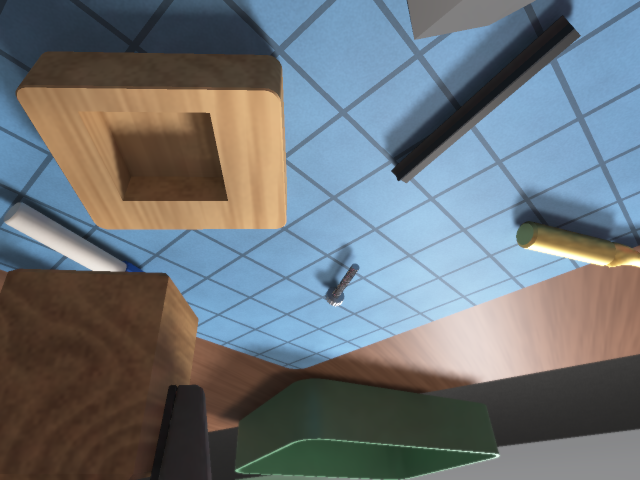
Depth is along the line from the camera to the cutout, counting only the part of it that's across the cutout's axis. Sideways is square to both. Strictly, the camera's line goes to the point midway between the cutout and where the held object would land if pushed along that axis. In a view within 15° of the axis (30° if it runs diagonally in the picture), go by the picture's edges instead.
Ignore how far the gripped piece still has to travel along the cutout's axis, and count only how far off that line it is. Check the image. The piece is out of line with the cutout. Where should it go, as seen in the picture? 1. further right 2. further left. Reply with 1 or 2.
1

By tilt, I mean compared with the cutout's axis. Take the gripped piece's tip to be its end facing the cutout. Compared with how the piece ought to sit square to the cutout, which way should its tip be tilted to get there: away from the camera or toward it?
Away from the camera

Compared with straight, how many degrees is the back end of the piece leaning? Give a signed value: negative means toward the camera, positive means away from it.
+10°

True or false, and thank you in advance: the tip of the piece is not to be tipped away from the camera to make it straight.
False

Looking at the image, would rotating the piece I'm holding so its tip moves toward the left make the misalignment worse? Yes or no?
Yes

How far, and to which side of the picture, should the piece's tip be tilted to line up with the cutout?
3° to the right

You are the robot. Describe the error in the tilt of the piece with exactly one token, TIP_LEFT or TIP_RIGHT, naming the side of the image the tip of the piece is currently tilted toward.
TIP_LEFT

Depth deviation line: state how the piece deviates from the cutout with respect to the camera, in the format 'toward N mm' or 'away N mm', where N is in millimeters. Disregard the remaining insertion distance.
toward 1.2 mm

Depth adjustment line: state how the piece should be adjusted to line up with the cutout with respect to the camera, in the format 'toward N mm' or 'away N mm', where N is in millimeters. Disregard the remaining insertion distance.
away 1.2 mm
